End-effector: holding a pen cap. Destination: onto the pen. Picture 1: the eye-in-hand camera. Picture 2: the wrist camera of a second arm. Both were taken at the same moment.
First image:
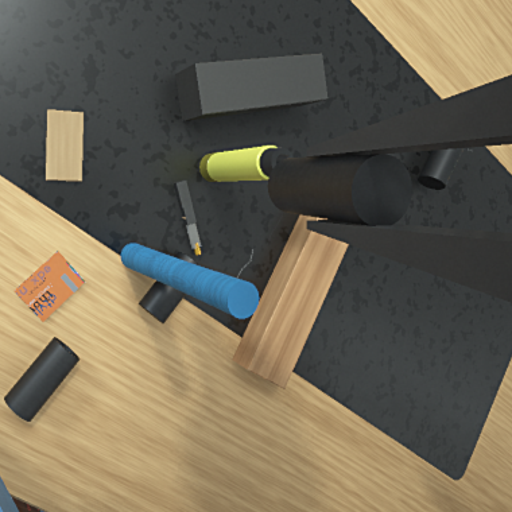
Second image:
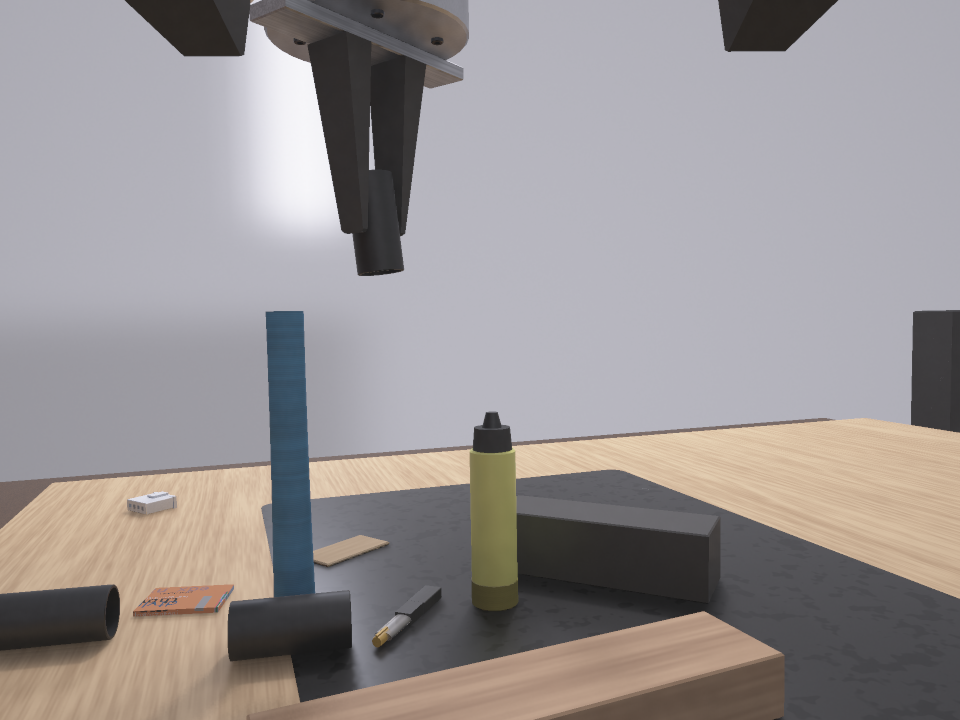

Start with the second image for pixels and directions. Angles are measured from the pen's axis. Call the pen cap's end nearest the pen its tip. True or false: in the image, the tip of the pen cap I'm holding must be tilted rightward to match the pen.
False
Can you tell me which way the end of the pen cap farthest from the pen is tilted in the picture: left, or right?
Left
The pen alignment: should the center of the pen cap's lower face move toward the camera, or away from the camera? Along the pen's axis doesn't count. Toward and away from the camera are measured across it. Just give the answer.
toward
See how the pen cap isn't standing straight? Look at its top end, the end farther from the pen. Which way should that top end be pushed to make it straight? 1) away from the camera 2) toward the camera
2
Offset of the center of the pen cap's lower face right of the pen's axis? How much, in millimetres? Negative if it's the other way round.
-42.5
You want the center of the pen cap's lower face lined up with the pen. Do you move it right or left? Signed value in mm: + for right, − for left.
+42.5
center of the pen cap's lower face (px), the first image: (291, 185)
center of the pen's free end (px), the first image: (290, 161)
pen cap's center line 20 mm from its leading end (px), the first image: (331, 187)
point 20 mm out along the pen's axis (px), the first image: (320, 158)
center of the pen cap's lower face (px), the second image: (381, 272)
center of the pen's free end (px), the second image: (491, 412)
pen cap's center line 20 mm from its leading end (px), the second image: (374, 223)
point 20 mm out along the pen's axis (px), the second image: (490, 360)
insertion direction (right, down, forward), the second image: [0.02, 1.00, 0.06]
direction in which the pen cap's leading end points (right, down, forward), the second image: [0.12, 0.99, 0.04]
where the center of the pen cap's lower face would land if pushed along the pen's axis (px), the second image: (384, 408)
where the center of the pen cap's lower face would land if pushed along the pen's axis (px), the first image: (209, 186)
